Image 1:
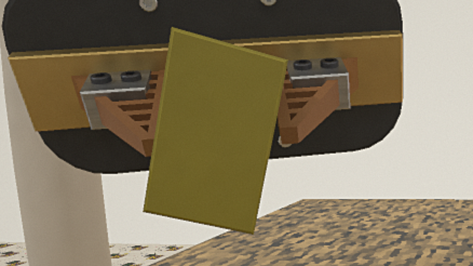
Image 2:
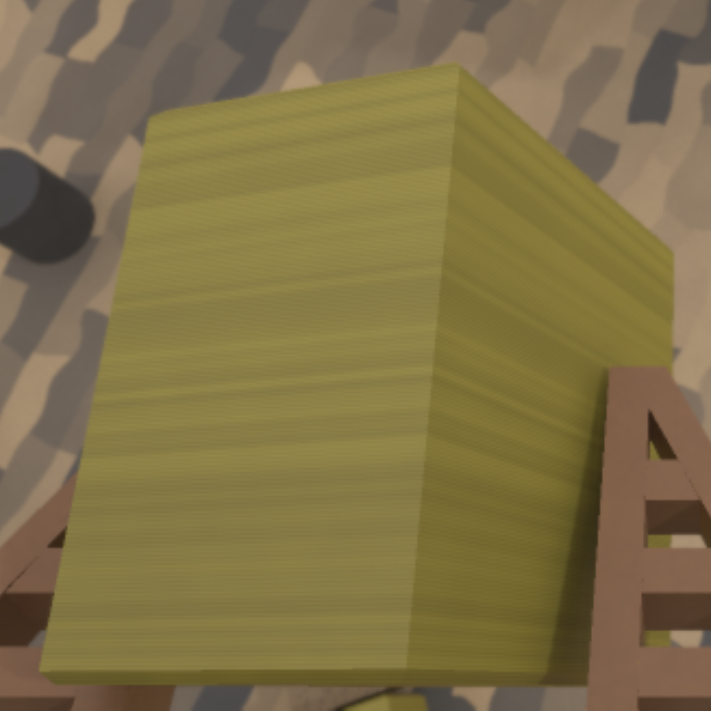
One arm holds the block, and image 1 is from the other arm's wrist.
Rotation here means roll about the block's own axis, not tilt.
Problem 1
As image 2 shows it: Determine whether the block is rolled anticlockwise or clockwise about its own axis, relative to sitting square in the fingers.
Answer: Anticlockwise
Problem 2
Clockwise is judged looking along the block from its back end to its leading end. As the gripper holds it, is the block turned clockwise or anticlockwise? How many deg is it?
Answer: Anticlockwise, 19°
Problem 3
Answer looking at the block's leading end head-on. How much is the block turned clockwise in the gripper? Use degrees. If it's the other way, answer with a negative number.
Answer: 19
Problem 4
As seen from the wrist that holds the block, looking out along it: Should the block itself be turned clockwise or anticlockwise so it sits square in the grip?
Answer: Clockwise
